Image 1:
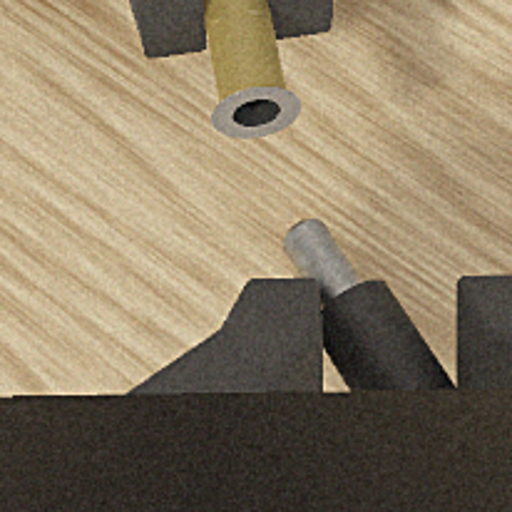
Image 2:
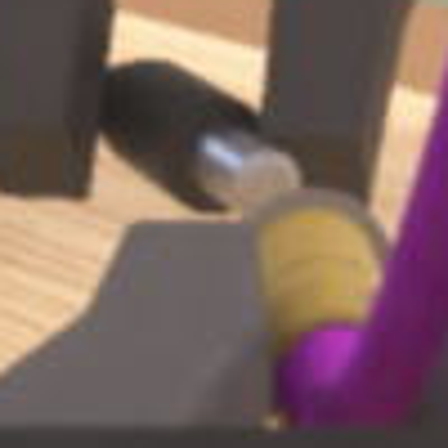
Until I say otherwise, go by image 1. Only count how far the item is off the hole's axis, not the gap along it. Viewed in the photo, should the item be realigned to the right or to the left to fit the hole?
Left
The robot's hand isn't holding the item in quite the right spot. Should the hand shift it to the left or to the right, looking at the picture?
It should shift it to the left.
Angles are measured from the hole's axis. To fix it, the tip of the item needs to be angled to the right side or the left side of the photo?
It needs to be angled to the right side.
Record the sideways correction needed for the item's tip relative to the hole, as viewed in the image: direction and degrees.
Right, 19.2°
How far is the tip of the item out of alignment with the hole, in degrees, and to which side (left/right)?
19.2 degrees, left
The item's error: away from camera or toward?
Toward the camera.
